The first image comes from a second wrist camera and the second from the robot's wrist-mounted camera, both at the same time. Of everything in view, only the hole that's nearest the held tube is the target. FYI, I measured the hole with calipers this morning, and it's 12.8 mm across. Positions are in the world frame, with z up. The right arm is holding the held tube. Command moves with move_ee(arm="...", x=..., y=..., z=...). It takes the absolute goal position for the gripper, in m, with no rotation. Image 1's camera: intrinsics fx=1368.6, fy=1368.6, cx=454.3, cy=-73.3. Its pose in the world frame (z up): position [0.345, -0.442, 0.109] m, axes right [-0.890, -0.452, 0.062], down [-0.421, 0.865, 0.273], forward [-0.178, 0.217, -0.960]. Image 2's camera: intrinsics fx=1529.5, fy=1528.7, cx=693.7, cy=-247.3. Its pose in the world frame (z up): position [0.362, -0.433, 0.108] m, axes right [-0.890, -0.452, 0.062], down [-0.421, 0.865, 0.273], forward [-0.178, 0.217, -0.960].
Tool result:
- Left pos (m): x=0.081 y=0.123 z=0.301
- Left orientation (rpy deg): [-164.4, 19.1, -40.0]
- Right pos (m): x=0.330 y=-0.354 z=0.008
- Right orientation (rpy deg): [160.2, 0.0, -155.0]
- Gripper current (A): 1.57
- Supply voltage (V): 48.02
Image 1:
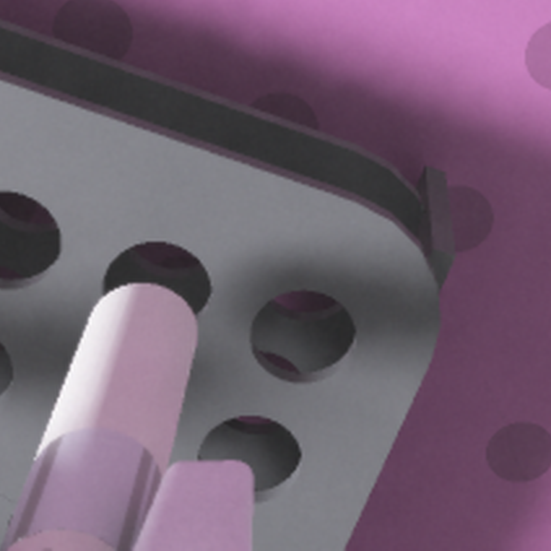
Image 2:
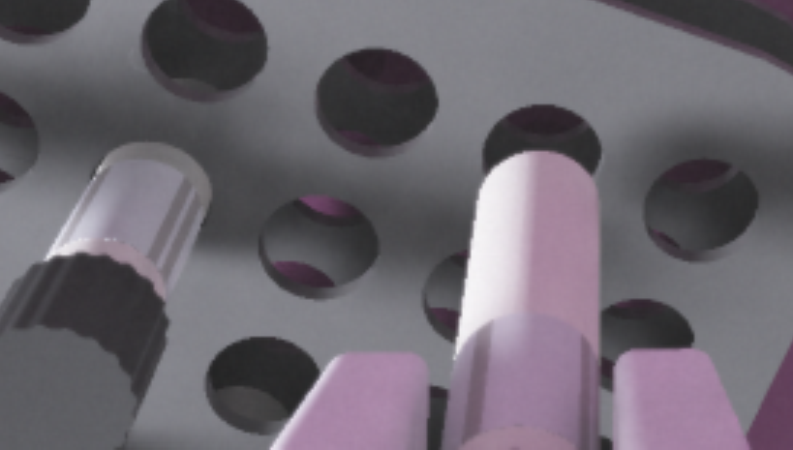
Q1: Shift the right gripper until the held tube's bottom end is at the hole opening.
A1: move_ee(arm="right", x=0.330, y=-0.353, z=-0.002)
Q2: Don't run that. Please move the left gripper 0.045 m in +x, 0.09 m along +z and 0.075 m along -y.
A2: move_ee(arm="left", x=0.126, y=0.048, z=0.391)
